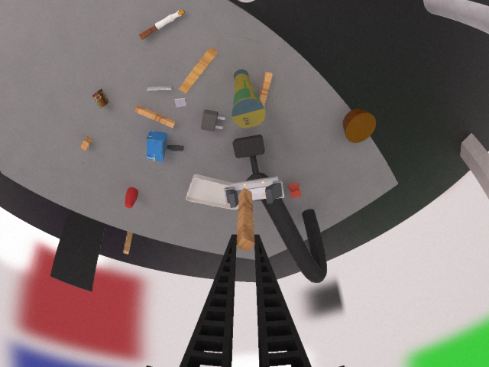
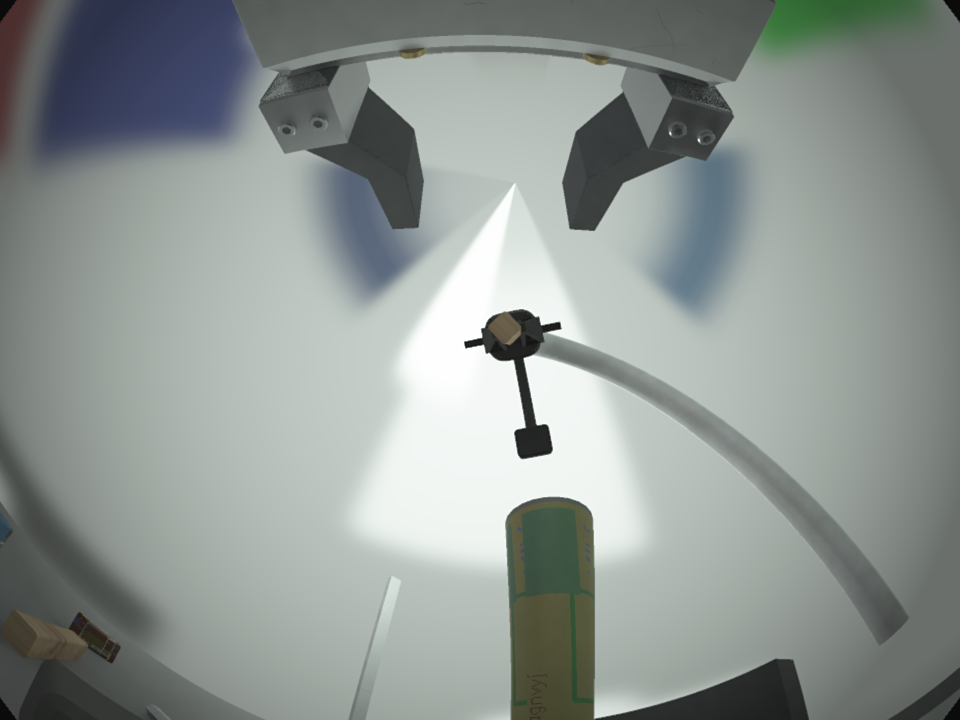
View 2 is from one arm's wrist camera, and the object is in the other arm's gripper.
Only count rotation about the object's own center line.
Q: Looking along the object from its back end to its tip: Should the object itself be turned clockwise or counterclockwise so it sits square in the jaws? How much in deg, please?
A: 32° counterclockwise
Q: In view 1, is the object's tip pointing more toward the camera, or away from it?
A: Away
